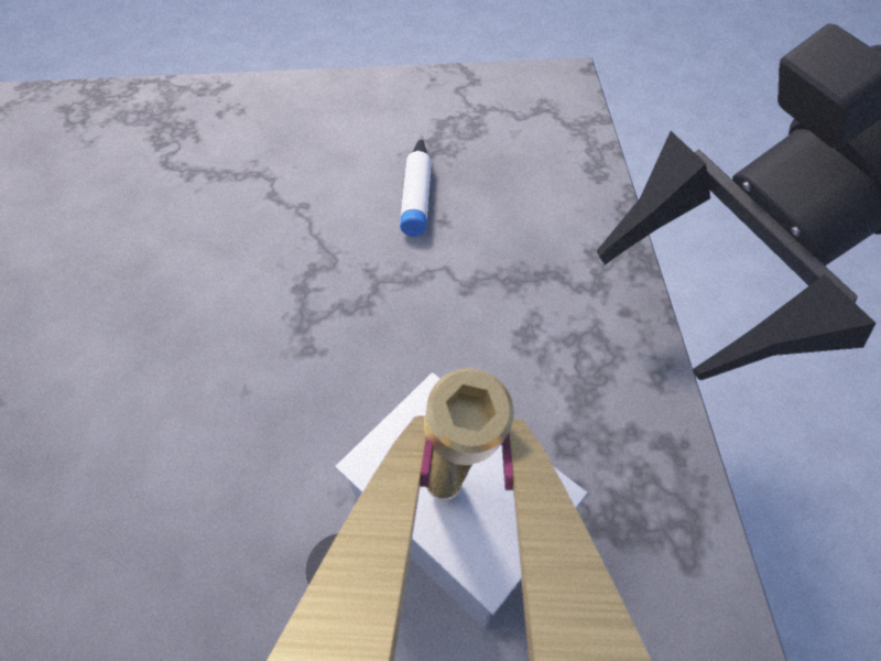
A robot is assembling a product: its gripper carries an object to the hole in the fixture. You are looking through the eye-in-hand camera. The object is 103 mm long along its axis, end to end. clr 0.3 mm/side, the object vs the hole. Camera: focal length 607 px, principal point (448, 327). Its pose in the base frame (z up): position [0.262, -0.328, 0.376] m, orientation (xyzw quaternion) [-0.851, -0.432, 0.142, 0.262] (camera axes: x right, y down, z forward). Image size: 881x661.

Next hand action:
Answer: Tilt the object's upper end 5° left and 10° away from the camera, pivoting on its leading end. Move the object 1 mm away from the camera. Then push it straight in.
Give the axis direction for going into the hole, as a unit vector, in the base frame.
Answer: [0.00, 0.00, -1.00]
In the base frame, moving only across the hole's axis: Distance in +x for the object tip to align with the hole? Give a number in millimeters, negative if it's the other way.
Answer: -1
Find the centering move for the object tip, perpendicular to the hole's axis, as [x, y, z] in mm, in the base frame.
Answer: [-0.9, 0.7, 0.0]
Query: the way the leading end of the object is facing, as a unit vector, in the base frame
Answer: [-0.19, 0.02, -0.98]
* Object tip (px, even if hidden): (443, 480)
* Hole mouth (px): (443, 481)
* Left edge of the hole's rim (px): (425, 483)
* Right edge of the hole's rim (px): (462, 480)
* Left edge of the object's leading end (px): (426, 481)
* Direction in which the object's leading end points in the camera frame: [-0.08, 0.42, 0.90]
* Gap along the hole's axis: 5 mm
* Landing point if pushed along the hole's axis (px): (443, 484)
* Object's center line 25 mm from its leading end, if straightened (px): (442, 457)
